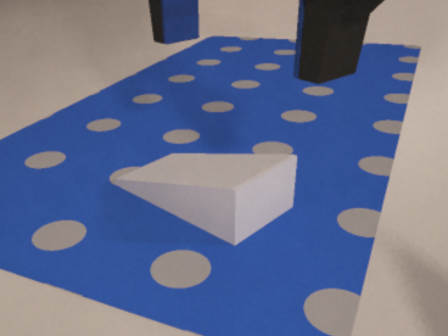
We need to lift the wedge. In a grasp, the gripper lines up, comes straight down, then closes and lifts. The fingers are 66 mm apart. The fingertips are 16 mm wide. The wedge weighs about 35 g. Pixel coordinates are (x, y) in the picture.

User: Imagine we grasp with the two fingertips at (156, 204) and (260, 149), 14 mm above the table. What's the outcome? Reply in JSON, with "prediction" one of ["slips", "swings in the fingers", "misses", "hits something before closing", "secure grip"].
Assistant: {"prediction": "secure grip"}
